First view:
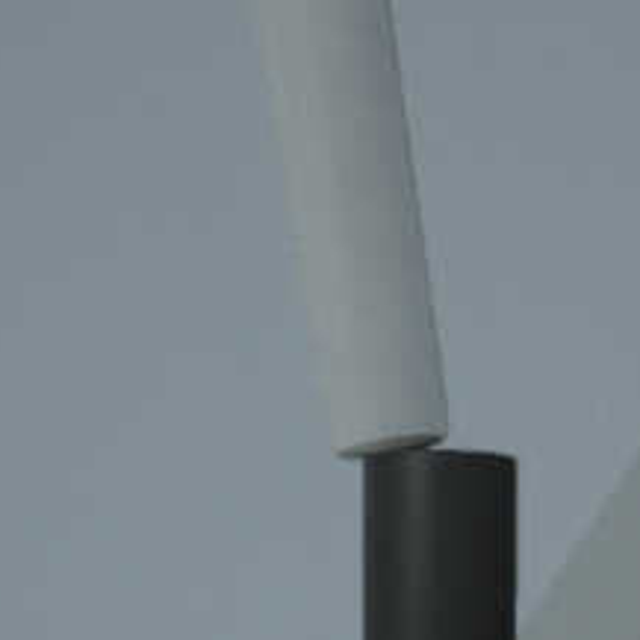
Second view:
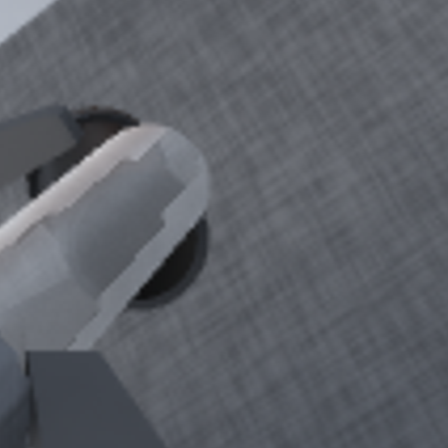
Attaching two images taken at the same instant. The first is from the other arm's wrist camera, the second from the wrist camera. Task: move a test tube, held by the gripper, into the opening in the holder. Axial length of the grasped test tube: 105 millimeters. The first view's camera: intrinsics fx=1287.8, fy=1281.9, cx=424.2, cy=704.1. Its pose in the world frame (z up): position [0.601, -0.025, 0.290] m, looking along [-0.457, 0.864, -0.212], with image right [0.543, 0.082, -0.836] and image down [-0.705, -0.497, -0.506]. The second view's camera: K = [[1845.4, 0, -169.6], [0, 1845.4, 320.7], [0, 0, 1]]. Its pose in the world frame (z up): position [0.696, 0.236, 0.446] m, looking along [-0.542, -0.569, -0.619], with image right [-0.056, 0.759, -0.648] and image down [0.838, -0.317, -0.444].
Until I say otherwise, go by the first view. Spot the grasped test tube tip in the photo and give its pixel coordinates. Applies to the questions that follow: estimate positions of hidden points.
(391, 446)
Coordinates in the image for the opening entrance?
(440, 460)
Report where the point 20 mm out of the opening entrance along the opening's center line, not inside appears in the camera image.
(441, 298)
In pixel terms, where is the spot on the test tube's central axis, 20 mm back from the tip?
(366, 287)
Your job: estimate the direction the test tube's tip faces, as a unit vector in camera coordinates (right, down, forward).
[0.15, 0.92, 0.36]
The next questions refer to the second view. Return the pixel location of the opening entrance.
(136, 241)
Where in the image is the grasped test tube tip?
(151, 182)
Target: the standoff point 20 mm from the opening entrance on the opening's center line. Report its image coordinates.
(157, 274)
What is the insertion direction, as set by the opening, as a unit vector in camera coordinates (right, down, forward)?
[0.03, -0.24, 0.97]
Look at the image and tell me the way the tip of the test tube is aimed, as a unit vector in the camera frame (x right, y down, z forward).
[0.37, -0.28, 0.89]
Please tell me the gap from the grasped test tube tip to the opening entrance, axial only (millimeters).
2.6
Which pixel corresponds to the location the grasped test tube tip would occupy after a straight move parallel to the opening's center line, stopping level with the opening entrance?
(149, 178)
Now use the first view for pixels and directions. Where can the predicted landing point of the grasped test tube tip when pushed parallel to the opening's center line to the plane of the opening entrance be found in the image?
(391, 466)
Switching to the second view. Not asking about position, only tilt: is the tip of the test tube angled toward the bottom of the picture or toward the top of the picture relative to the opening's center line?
Up
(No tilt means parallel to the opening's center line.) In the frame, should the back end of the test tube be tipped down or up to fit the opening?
up
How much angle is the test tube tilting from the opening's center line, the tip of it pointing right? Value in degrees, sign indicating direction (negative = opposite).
19.7
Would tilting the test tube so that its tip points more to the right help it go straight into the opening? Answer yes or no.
no
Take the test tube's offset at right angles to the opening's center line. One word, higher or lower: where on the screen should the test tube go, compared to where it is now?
lower
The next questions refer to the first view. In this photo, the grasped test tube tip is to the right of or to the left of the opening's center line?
Left
